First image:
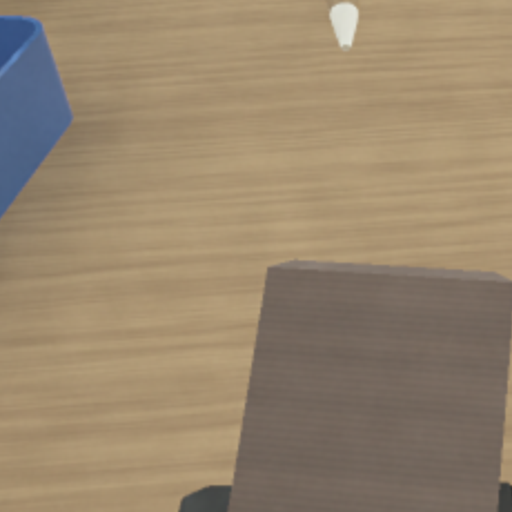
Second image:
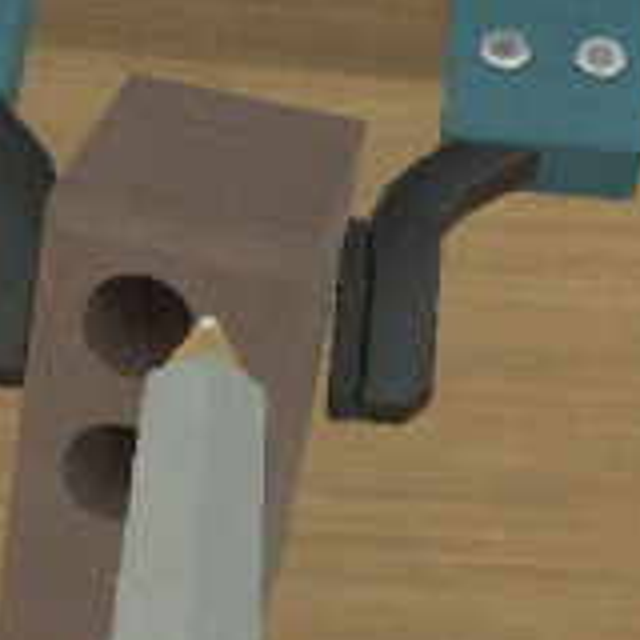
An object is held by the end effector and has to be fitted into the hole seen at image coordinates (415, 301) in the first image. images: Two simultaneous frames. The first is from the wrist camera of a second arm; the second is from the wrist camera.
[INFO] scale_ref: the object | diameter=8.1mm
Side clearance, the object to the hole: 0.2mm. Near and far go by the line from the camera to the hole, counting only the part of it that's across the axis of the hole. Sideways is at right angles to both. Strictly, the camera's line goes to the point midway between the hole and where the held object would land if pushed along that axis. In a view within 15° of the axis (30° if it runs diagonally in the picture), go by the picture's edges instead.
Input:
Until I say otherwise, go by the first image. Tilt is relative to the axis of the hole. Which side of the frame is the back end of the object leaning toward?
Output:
Left

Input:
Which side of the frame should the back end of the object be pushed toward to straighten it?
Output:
Right

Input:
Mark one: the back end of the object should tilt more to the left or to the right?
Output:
right

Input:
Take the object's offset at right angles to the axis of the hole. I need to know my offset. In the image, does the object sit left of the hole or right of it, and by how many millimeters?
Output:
Left of it, 9 mm

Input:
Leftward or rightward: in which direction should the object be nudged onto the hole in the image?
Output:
Rightward

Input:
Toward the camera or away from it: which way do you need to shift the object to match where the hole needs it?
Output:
Away
